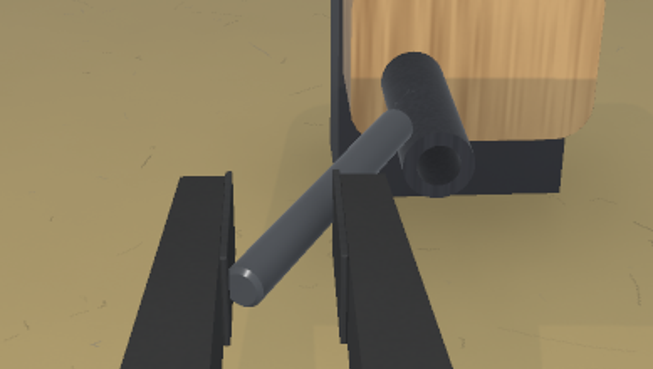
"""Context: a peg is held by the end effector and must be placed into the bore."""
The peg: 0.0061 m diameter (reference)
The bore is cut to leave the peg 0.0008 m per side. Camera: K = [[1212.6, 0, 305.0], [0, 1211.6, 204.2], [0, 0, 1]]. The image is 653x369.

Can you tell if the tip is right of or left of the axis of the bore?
Left
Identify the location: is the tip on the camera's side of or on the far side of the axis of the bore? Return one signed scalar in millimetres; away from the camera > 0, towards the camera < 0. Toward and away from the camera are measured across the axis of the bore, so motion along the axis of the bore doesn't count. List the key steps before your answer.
Tip at [397, 124], bore at [439, 165]
Gap along the axis ≈ 3.2 mm
Pushed straight in, it lands at [395, 117]
Its miss has a component of 59.0 px towards the camera
Scale that way ≈ 5.17 px/mm
Offset = 59.0 / 5.17 = 11.4 mm
Answer: -11.4
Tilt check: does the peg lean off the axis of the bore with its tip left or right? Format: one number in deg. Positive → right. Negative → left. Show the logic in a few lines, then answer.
Tip at [397, 124]
50 mm back along its center line: [266, 262]
If it were straight, that would be at [437, 275]
The difference has a component of 161.9 px left
At about 7.38 px/mm, that's 161.9 / 7.38 = 21.9 mm
Its back end leans asin(21.9 / 50) = 26° that way, so its tip points right
Answer: 26
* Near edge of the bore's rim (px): [433, 146]
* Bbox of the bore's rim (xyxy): [417, 145, 461, 185]
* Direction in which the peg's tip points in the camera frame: [0.42, -0.43, 0.80]
